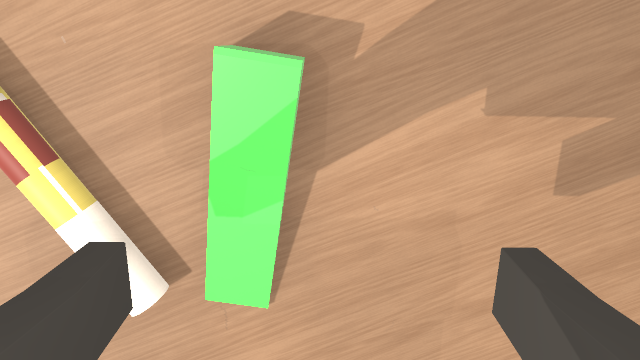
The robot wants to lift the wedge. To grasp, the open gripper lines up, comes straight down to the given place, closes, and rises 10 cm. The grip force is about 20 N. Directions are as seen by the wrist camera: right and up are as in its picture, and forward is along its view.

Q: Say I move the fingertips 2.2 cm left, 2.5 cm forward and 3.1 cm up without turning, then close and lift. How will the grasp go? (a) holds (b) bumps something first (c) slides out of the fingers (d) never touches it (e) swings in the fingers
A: a

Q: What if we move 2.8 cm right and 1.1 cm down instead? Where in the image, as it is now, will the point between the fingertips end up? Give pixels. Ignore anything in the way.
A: [420, 319]
